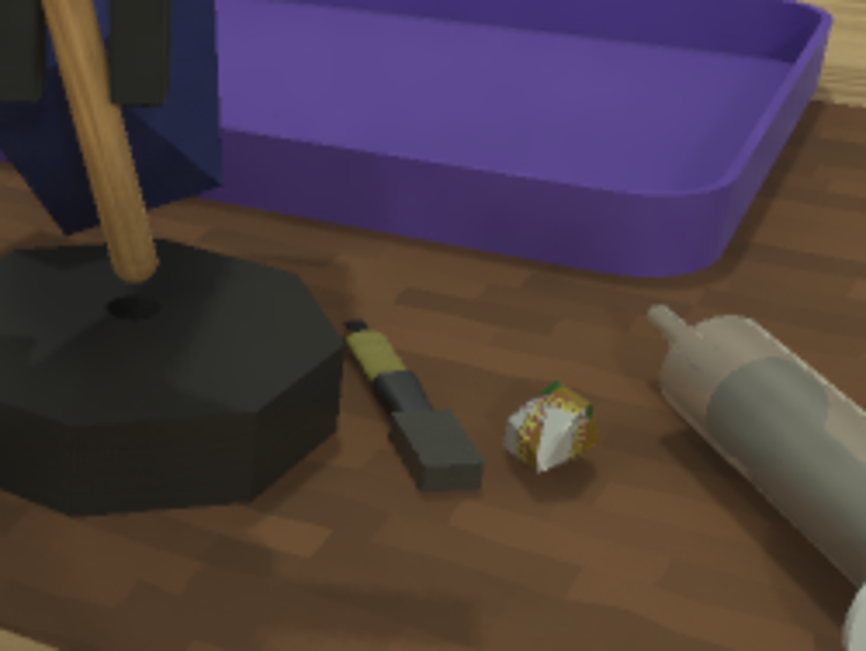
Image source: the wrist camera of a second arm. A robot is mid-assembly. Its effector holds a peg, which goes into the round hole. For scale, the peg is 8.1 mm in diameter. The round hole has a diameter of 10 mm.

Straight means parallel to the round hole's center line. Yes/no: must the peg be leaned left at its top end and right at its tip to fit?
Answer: no

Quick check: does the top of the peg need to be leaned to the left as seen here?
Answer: No.

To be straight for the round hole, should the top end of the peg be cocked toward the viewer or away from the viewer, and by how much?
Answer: Away from the viewer, 4°

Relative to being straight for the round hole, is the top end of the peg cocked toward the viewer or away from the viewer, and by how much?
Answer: Toward the viewer, 4°

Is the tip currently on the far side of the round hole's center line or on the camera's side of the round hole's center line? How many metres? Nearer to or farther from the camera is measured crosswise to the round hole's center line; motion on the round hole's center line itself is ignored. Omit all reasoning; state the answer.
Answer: Far side, 0.001 m

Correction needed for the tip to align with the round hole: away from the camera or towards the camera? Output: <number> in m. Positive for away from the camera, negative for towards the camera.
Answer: -0.001

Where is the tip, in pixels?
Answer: [139, 279]

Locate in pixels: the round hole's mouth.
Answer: [133, 307]

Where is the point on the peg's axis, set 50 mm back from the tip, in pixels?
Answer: [72, 20]

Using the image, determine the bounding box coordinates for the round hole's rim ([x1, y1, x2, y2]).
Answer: [106, 296, 160, 319]

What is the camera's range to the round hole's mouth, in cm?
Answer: 30.0 cm

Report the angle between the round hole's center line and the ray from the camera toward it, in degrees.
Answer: 65°

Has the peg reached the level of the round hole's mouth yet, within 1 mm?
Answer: No

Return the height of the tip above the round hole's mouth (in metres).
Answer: 0.005 m

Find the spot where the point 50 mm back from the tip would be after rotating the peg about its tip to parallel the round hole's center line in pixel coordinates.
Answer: [145, 4]

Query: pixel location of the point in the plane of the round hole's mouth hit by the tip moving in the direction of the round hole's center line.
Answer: [138, 305]

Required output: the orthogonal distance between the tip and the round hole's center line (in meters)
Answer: 0.002 m
